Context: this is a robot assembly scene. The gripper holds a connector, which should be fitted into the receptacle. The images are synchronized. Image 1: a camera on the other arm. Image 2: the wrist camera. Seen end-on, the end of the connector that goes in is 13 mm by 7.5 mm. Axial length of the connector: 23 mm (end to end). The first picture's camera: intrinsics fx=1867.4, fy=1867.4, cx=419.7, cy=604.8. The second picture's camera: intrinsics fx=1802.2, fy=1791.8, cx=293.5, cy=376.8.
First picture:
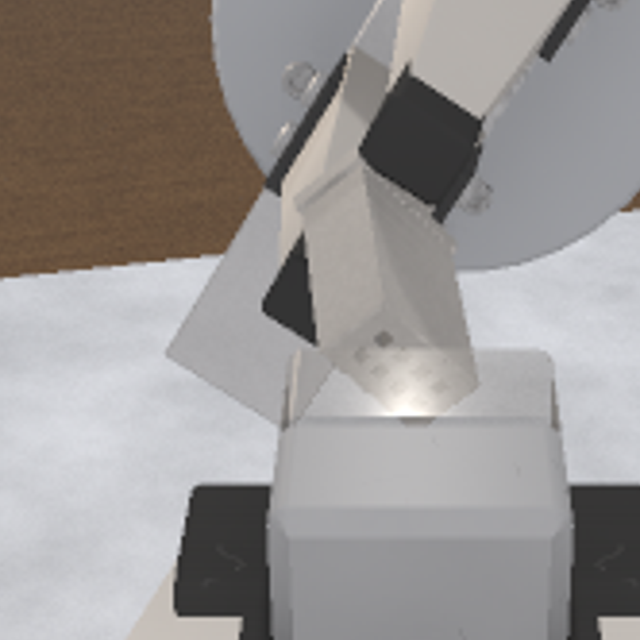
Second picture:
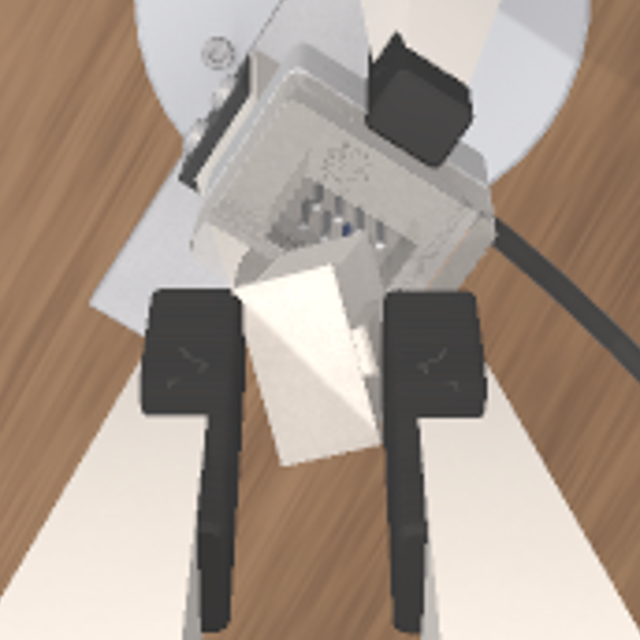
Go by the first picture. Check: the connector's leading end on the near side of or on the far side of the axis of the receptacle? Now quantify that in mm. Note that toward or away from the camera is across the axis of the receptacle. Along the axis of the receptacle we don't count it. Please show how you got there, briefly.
The first picture: tip at [400, 371], receptacle at [420, 495]
The second picture: tip at [346, 310], receptacle at [341, 241]
Let g be the gap along the axis, d the offset away from the first picture's camera, and s the offset to the right in the first picture
s ≈ -1.7 mm
In the first picture it looks 10.7 mm out along the axis: 0.51 g - 0.86 d - 0.01 s = 10.7
In the second picture it looks 6.1 mm out along the axis: 0.35 g + 0.44 d + 0.82 s = 6.1
Solving: g = 21.2 mm, d = 0.2 mm
Final answer: Far side, 0.2 mm
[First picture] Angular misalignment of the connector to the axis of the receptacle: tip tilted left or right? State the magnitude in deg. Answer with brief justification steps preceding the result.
Tip at [400, 371]
20 mm back along its center line: [378, 239]
If it were straight, that would be at [402, 276]
The difference has a component of 23.8 px left
At about 10.51 px/mm, that's 23.8 / 10.51 = 2.3 mm
Its rear end leans asin(2.3 / 20) = 7° that way, so its tip points right
Final answer: Right, 7°
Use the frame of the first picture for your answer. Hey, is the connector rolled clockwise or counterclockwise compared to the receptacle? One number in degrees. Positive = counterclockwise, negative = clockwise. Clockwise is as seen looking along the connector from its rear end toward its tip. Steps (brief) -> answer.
Across its tip, its midline runs from [368, 395] to [433, 347]
Matched to the receptacle, that would run from [357, 374] to [443, 369]
So it's rolled about 41° clockwise
Final answer: -41
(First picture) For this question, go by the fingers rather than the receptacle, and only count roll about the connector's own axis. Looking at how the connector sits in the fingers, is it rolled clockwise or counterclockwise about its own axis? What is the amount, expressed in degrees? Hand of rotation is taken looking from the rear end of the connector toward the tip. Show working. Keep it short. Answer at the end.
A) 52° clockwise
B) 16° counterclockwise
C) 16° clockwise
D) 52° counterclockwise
Across its tip, its midline runs from [368, 395] to [433, 347]
Square in the fingers, that would run from [377, 401] to [424, 341]
So it's rolled about 16° counterclockwise
Final answer: B
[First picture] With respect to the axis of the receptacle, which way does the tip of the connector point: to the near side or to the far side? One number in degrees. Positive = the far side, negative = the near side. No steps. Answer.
12
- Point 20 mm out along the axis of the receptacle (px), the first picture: [420, 376]
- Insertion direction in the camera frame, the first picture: [0.00, 0.56, -0.83]
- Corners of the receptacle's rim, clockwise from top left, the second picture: [306, 175], [418, 245], [375, 305], [264, 237]
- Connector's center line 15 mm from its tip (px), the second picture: [322, 344]
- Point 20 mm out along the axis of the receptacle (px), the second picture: [335, 318]
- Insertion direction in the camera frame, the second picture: [0.05, -0.42, 0.91]
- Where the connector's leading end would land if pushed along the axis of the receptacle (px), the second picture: [351, 229]
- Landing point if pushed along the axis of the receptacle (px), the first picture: [398, 496]
